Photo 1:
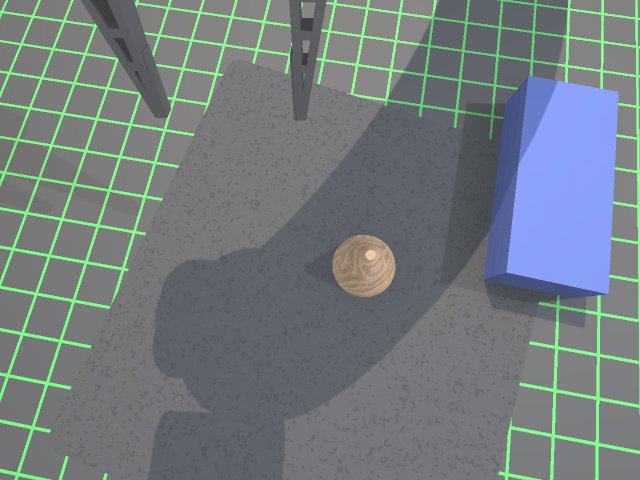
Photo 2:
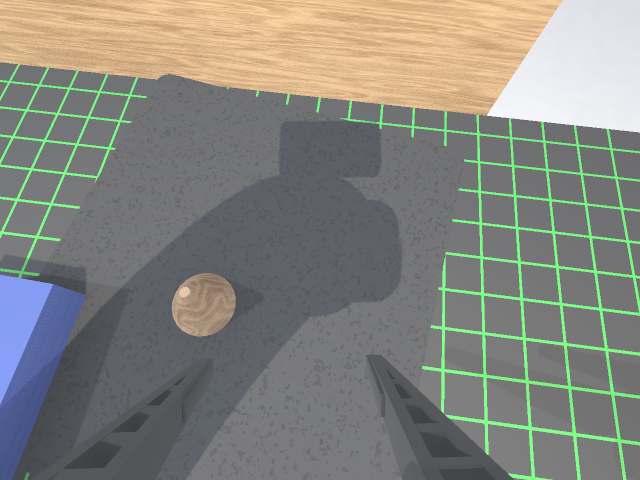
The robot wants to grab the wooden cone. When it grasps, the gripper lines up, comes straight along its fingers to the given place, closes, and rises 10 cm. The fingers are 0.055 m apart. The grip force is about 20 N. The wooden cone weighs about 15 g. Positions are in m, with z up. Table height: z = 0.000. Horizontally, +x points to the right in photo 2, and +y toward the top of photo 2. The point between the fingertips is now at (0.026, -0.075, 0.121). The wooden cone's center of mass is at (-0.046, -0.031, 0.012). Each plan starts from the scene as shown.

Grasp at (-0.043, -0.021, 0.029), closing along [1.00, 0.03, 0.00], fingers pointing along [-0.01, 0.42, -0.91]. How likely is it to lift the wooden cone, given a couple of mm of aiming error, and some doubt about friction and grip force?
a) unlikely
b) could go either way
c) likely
a

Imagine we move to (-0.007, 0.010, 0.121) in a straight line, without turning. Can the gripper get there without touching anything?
Yes.

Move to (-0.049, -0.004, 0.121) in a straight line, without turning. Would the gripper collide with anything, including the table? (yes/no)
no

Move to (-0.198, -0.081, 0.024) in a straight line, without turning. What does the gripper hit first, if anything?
The plastic block

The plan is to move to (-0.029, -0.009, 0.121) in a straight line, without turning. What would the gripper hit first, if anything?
Nothing
